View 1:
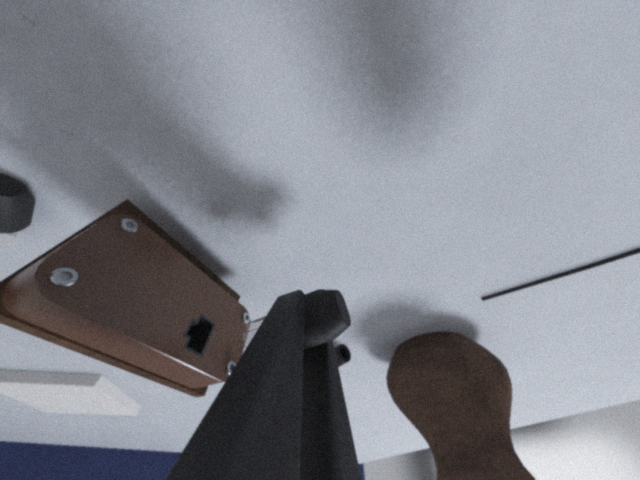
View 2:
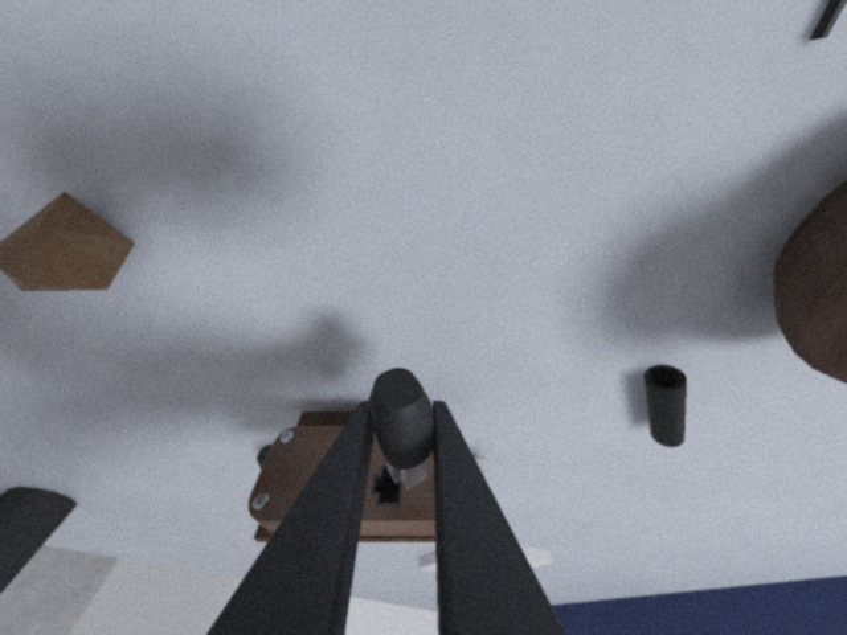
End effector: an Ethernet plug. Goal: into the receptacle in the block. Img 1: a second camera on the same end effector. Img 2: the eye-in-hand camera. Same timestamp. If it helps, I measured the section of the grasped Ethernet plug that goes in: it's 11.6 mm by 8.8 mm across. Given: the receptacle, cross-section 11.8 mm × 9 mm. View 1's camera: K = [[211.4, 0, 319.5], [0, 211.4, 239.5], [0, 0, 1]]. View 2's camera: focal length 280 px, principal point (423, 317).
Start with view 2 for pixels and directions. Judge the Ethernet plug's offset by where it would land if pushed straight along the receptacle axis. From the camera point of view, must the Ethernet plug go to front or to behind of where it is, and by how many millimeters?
To behind, 4.5 mm

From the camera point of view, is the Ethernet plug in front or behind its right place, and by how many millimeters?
In front, 4.5 mm

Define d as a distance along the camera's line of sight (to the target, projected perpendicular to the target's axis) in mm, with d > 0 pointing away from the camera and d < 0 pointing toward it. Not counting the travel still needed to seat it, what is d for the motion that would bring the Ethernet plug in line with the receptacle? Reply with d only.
4.5

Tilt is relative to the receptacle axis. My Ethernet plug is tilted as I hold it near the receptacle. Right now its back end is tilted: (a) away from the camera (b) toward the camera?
a

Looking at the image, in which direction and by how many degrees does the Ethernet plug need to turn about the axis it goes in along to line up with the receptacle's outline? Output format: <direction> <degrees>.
clockwise 31.6

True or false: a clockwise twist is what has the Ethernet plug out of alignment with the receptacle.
False

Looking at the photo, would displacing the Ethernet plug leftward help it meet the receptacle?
Yes

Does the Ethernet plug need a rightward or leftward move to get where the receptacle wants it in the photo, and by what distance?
Leftward, 6.4 mm

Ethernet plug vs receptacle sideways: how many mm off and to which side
6.4 mm, right
